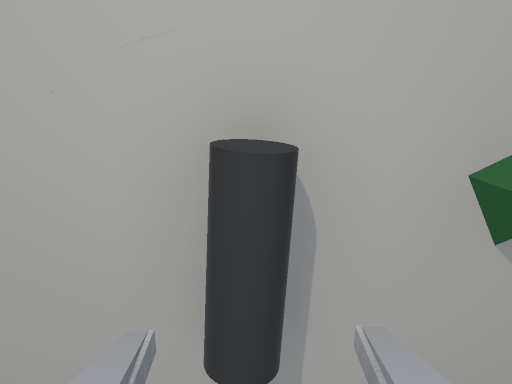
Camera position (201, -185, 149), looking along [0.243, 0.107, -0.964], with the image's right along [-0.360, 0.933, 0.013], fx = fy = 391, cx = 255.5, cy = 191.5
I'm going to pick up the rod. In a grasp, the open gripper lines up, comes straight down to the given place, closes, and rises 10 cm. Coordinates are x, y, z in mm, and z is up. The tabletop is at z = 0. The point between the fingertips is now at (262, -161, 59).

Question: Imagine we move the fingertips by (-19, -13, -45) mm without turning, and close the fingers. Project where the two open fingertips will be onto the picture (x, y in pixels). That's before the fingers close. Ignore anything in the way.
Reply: (165, 207) and (311, 205)

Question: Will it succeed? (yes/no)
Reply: yes

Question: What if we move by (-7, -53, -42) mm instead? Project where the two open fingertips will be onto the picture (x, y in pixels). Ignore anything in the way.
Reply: (45, 201) and (196, 198)

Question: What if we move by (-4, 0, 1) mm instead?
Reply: (158, 330) and (361, 326)

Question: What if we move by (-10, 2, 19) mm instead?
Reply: (155, 360) and (401, 355)
